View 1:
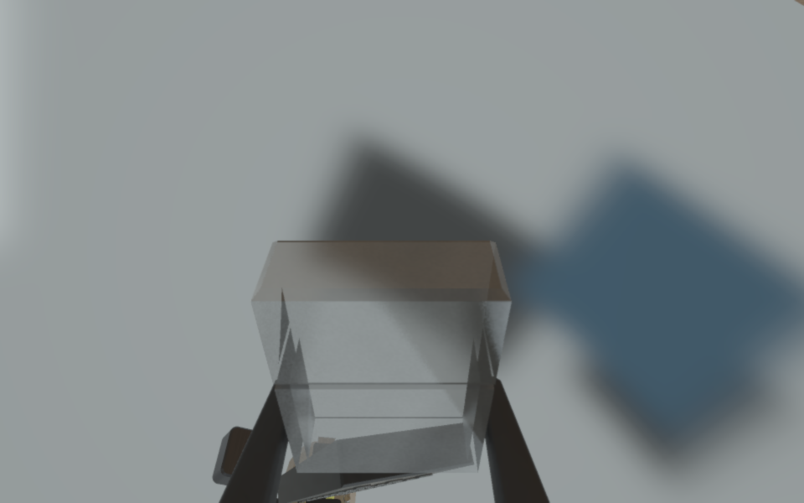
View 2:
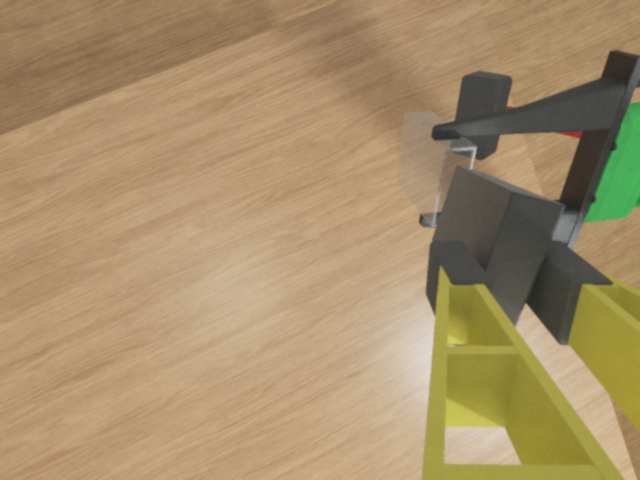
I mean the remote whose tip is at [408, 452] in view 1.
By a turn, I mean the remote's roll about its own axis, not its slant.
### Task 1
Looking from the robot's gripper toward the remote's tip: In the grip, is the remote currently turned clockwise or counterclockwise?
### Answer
clockwise
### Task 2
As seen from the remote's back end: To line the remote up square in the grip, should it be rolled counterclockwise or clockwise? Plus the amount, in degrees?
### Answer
15° counterclockwise
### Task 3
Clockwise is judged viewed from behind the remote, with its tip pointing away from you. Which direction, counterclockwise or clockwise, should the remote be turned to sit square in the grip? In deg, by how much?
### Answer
15° counterclockwise
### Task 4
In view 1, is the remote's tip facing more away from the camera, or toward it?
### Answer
toward
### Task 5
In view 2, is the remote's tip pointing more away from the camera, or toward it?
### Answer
away
